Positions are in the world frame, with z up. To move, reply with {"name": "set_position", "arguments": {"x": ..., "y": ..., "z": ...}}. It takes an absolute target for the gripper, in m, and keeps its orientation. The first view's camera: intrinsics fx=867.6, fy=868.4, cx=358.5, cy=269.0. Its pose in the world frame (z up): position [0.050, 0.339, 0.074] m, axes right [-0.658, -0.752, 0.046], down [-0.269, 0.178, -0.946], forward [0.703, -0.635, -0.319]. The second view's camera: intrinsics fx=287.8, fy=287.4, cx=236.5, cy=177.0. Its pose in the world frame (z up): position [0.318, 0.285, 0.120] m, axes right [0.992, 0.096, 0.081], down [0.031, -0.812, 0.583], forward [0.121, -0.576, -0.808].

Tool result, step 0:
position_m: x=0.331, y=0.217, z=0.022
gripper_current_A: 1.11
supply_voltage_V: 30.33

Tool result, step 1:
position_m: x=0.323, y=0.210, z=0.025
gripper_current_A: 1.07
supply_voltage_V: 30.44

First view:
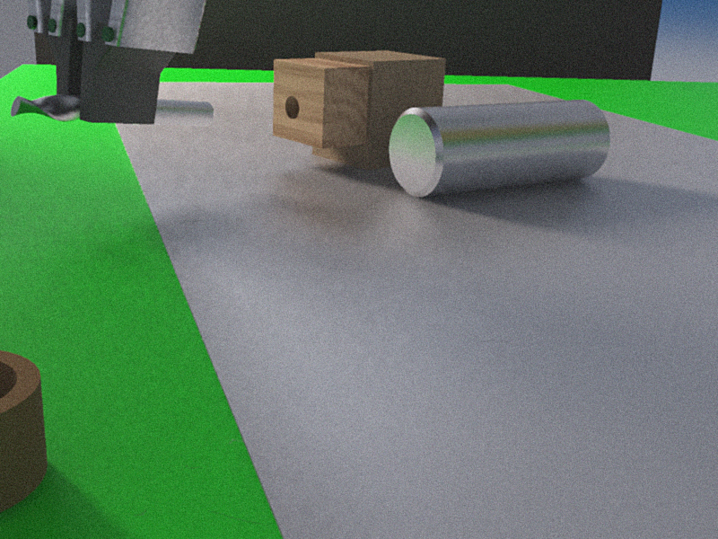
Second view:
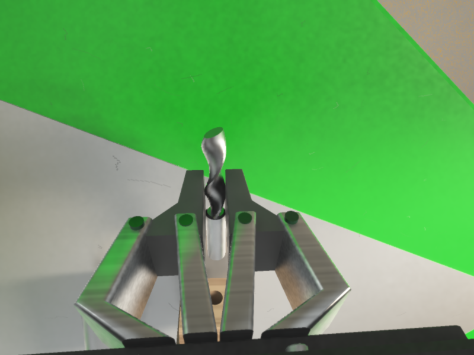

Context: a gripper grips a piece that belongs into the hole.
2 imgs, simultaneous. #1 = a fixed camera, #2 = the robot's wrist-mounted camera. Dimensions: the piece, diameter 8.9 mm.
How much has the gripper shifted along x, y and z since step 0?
x=-0.008, y=-0.007, z=0.003

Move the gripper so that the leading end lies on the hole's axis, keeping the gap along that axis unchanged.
{"name": "set_position", "arguments": {"x": 0.324, "y": 0.210, "z": 0.025}}

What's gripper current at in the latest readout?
1.07 A
